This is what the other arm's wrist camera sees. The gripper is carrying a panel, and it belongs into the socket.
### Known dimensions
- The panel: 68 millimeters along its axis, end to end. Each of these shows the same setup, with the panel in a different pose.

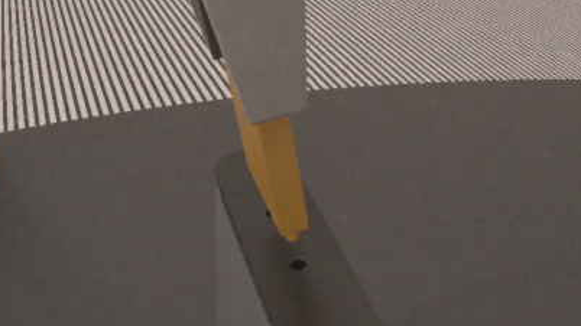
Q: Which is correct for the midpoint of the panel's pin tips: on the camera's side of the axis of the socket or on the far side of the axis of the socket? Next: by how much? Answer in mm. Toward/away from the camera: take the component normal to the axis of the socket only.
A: 0.0 mm
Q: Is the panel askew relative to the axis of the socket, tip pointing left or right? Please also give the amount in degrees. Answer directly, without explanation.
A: 0°
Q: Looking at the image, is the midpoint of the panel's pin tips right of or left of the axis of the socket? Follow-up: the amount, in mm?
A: 0.0 mm
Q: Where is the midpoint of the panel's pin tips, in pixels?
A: [280, 211]

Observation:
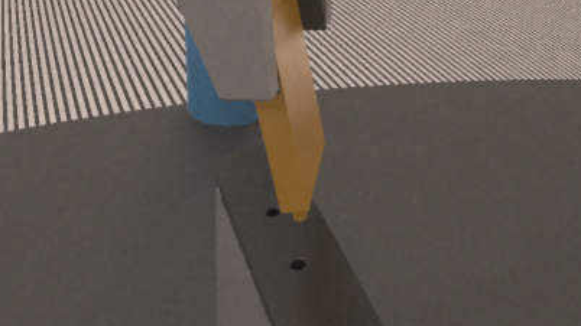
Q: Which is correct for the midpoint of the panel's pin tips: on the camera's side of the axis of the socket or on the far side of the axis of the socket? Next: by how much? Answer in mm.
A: Far side, 8.0 mm
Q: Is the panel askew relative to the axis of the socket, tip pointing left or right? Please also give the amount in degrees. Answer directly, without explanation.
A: Right, 1°
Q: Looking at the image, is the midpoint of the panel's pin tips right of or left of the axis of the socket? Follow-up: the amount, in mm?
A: Right, 10.3 mm
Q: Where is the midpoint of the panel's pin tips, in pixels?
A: [307, 191]

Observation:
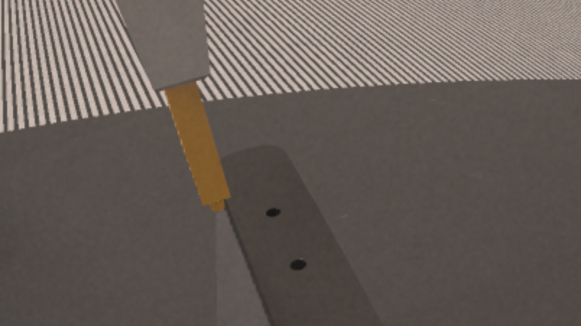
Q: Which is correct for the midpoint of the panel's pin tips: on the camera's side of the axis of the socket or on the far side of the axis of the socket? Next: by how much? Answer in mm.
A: Far side, 10.8 mm
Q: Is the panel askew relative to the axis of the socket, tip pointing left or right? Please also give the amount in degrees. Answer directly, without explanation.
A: Right, 2°
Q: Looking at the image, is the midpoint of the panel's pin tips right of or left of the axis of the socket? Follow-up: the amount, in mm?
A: Left, 20.8 mm
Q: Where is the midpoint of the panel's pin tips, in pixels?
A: [209, 183]

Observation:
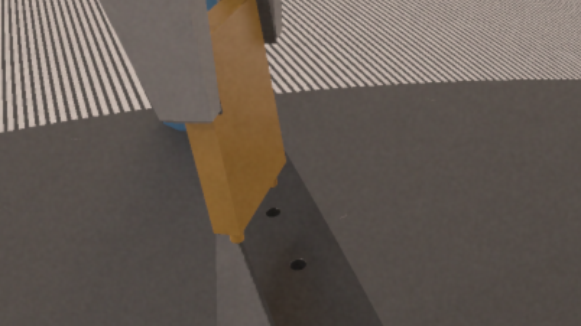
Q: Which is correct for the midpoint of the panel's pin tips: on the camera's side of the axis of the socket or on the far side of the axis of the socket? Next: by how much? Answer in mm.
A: Camera's side, 0.9 mm
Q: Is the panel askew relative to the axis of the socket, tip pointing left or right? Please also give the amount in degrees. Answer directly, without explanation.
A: Left, 1°
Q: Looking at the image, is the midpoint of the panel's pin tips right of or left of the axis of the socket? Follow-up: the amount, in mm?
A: Left, 7.9 mm
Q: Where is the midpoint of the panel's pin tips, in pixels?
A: [255, 211]

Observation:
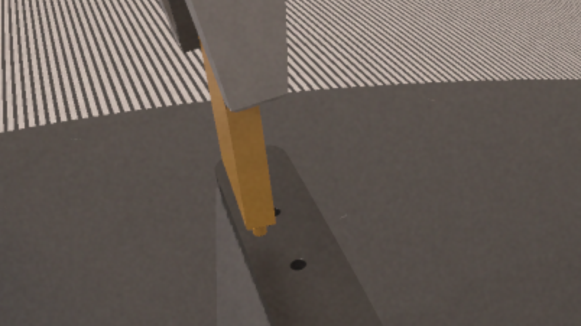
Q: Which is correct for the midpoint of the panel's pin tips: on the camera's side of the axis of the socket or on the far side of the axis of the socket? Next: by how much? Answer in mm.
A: Camera's side, 1.0 mm
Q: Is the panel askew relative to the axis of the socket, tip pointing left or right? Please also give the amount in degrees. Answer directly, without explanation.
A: Left, 3°
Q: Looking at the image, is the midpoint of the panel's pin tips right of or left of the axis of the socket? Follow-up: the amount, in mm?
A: Left, 9.2 mm
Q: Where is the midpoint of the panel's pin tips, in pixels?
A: [249, 205]

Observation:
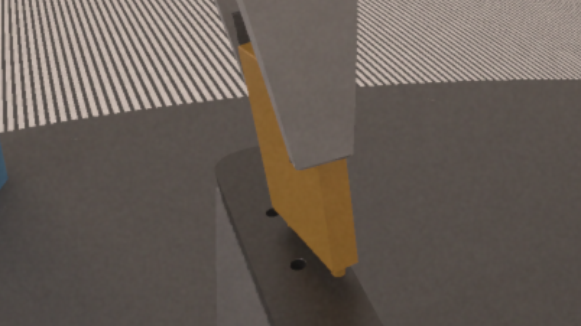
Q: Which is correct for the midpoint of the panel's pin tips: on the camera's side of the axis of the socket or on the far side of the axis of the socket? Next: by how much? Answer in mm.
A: Camera's side, 8.6 mm
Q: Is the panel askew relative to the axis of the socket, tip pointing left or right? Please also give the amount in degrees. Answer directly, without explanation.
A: 0°
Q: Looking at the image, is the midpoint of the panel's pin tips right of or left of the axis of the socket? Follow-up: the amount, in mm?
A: Right, 9.4 mm
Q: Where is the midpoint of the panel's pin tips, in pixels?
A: [315, 247]

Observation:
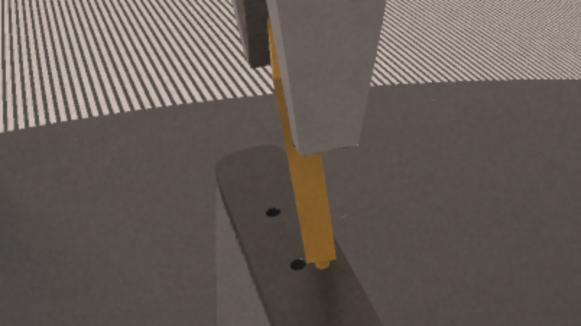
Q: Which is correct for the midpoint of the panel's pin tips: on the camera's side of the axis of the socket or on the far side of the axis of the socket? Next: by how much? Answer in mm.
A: Camera's side, 9.9 mm
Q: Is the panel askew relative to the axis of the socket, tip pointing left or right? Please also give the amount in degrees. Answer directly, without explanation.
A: 0°
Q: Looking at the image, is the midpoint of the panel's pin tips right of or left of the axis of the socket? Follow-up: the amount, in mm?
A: Right, 11.1 mm
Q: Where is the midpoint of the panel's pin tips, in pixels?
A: [318, 234]
